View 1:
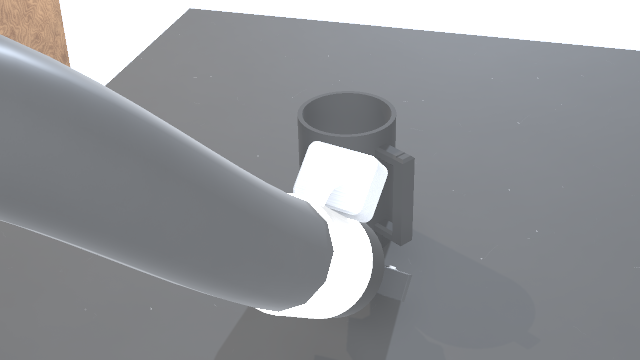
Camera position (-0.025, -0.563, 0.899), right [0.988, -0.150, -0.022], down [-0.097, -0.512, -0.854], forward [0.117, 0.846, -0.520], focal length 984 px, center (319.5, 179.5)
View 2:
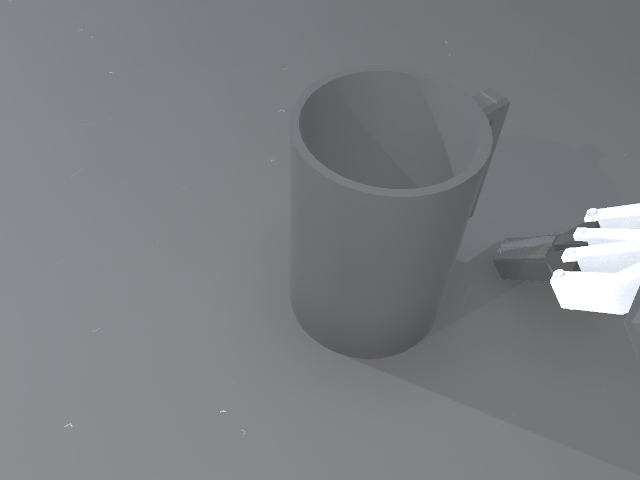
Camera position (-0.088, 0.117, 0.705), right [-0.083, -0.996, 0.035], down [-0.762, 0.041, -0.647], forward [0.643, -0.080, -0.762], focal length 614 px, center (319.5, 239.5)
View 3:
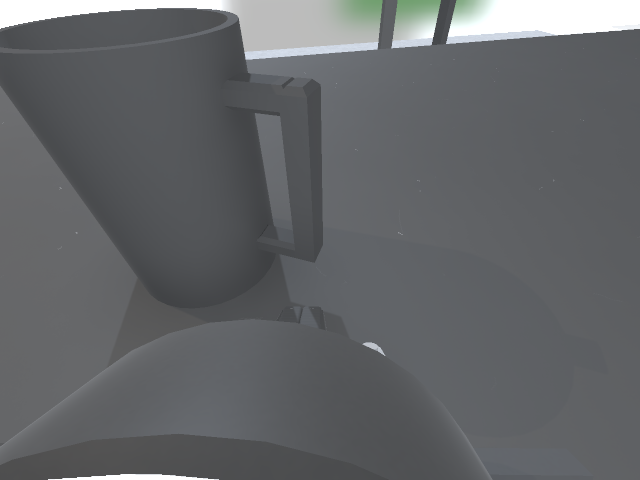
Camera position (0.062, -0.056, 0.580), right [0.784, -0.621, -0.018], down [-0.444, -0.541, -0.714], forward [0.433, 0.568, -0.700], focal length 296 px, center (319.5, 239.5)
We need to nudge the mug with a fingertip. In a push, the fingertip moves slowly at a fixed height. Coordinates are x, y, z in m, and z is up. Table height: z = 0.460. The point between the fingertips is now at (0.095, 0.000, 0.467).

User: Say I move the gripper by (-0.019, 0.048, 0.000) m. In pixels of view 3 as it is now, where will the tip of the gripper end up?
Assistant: (213, 276)

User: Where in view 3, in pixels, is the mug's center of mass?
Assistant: (195, 184)

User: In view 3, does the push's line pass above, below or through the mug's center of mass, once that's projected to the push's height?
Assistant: Below it

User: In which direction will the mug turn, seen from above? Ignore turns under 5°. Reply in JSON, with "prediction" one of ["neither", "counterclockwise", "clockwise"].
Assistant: {"prediction": "clockwise"}

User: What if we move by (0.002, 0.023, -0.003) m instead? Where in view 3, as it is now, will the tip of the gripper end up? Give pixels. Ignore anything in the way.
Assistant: (278, 290)
